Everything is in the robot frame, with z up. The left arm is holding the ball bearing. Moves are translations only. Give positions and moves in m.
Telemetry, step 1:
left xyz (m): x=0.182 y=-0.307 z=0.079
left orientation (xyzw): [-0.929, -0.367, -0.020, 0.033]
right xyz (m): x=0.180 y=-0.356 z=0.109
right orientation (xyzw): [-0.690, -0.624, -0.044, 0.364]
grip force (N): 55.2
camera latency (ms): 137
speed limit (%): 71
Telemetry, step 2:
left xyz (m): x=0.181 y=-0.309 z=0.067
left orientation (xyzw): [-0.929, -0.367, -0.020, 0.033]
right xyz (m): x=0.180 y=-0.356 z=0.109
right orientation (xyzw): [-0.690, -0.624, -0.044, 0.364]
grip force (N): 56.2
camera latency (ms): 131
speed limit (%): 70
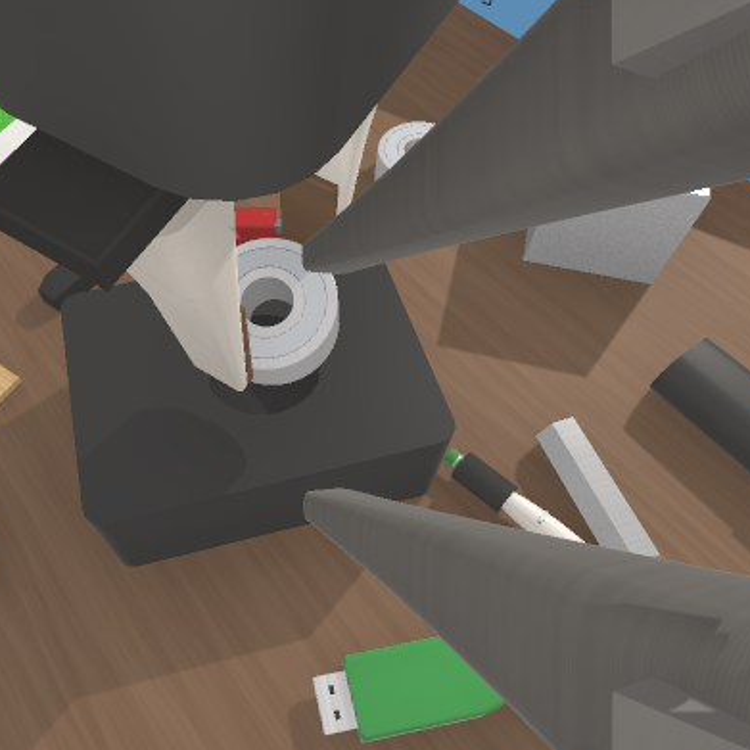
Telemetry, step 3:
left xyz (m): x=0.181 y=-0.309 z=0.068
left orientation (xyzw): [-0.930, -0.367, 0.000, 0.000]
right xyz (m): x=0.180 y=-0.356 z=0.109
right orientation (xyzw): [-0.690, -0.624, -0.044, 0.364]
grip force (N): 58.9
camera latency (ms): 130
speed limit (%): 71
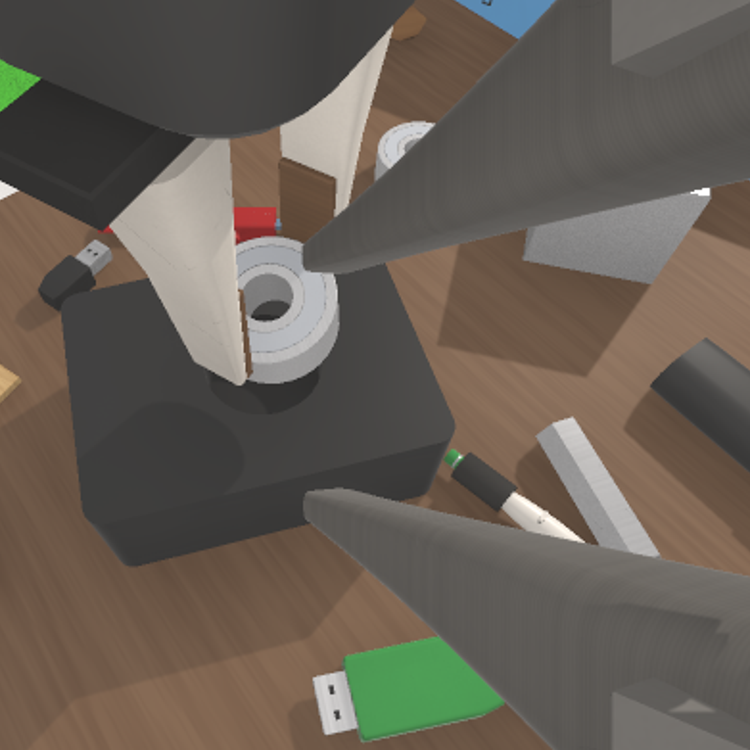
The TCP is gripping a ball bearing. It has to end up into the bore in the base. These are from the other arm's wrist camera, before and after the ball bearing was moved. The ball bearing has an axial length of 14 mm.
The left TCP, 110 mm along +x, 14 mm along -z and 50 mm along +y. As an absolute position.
x=0.291 y=-0.259 z=0.054
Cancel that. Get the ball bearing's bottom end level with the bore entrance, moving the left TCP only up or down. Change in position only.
x=0.000 y=0.000 z=-0.022
